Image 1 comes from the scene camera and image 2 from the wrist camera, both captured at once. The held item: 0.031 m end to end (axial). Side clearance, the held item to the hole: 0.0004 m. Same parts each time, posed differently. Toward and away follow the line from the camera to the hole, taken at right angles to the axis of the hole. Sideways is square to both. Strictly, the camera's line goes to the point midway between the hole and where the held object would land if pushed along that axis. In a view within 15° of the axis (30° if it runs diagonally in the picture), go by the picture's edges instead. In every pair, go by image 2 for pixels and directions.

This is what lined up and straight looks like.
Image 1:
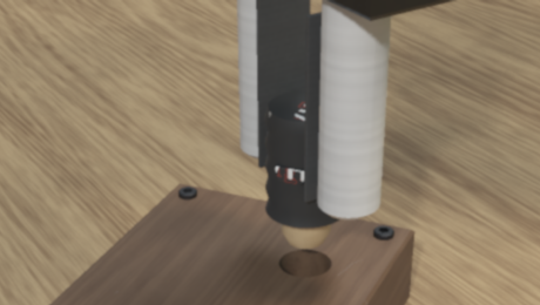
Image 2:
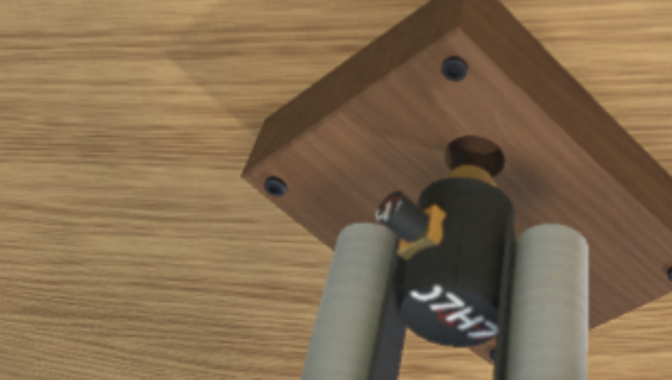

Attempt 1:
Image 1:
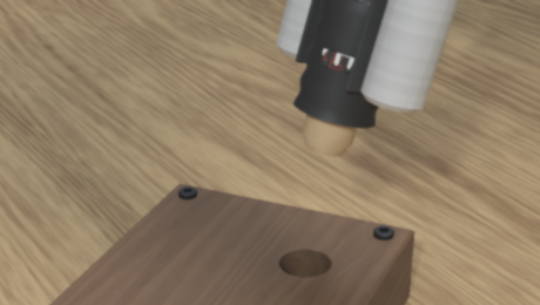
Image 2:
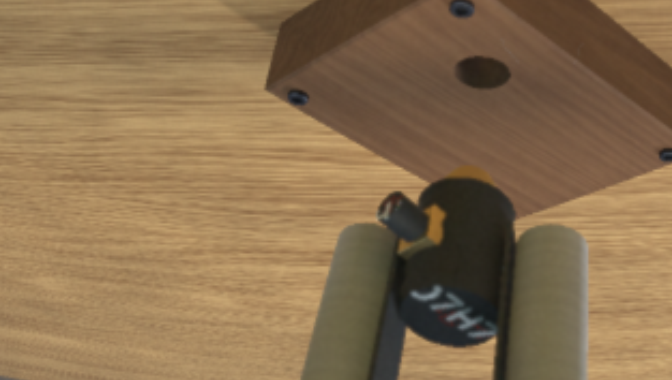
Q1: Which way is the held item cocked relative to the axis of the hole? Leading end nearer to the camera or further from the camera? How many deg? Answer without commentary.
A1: 17.4° further
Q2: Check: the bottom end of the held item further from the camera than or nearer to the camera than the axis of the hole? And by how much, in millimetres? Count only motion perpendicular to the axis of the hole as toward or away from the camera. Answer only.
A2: 3.8 mm nearer
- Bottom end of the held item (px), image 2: [470, 181]
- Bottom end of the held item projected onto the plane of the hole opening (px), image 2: [480, 61]

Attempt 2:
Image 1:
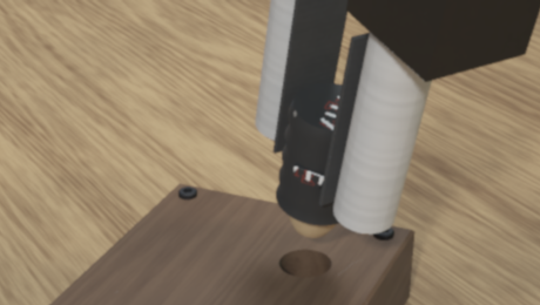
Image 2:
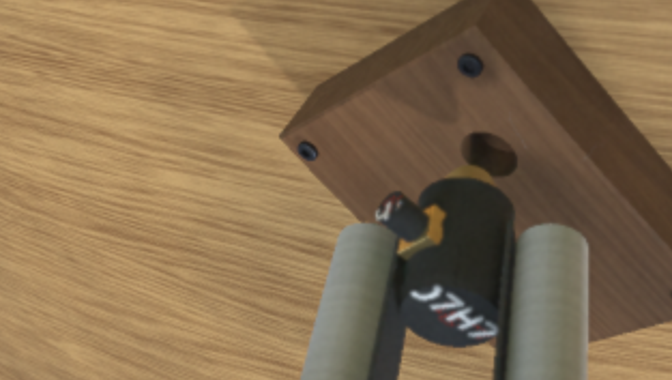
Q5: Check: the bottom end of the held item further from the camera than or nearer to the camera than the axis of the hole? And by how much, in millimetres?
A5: 1.2 mm nearer
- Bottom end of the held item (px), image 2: [470, 181]
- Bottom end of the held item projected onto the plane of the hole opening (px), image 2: [487, 149]

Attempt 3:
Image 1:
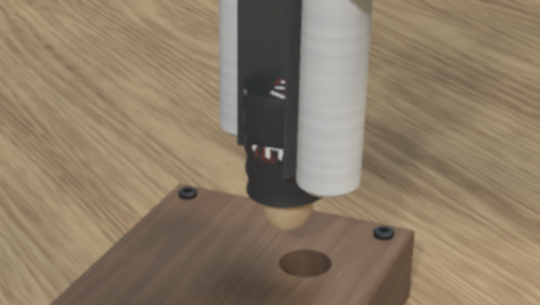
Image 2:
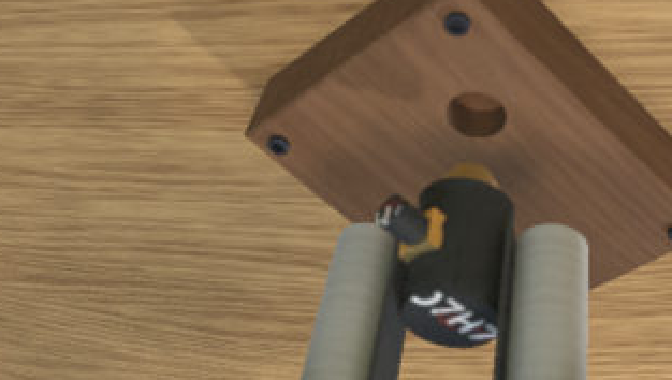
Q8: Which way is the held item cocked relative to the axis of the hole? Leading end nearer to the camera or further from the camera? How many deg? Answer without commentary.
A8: 1.9° nearer
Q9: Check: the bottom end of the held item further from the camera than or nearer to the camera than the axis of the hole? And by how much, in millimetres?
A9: 4.1 mm further
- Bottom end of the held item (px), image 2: [471, 177]
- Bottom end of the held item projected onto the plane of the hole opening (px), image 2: [478, 132]

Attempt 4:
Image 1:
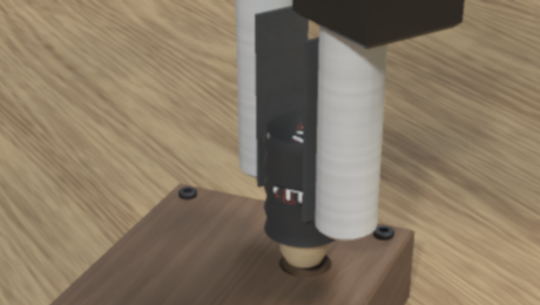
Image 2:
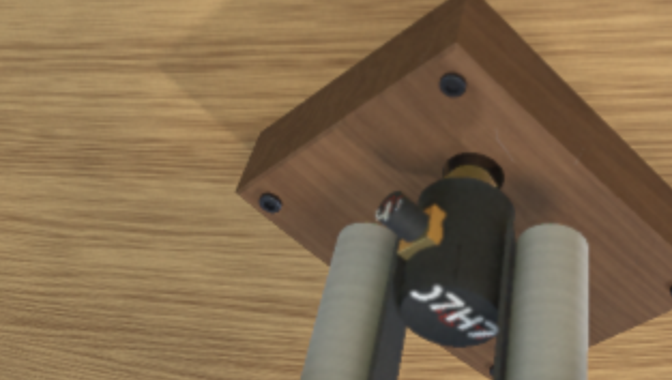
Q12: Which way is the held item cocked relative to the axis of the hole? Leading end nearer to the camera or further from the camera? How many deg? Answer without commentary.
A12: 0.0°
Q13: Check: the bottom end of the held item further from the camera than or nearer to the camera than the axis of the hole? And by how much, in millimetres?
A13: 0.3 mm further
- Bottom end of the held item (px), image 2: [470, 181]
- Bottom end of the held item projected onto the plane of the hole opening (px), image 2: [471, 176]
